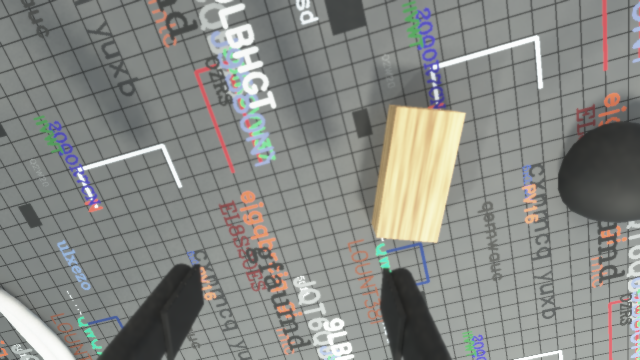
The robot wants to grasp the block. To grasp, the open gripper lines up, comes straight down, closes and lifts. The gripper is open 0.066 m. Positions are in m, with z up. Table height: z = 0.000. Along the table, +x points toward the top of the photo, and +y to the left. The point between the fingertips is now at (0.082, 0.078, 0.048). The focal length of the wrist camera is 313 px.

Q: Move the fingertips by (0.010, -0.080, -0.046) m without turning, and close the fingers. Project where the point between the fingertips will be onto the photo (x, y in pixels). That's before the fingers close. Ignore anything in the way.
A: (459, 212)

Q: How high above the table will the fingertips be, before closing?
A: 0.003 m

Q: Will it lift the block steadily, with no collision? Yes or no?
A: No

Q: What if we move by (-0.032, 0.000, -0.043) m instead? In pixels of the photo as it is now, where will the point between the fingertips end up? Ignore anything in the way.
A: (301, 288)

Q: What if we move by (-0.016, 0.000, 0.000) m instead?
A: (292, 320)

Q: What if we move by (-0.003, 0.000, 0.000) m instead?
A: (291, 292)

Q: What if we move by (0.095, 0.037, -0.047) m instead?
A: (209, 26)

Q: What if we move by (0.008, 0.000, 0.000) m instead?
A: (291, 265)

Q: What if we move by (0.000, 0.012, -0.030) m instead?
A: (272, 245)

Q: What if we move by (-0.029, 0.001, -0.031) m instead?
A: (298, 297)

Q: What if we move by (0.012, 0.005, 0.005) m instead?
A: (275, 263)
